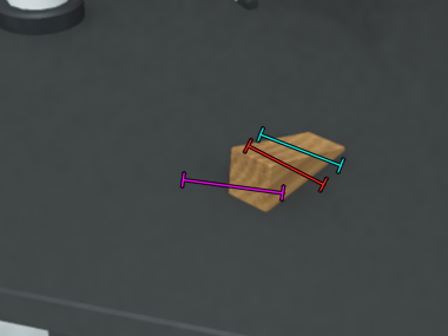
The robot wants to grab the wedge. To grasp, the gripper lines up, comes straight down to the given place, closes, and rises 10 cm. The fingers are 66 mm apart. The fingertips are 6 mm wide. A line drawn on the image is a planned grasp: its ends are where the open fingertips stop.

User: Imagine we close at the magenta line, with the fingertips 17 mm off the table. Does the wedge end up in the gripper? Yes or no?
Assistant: No
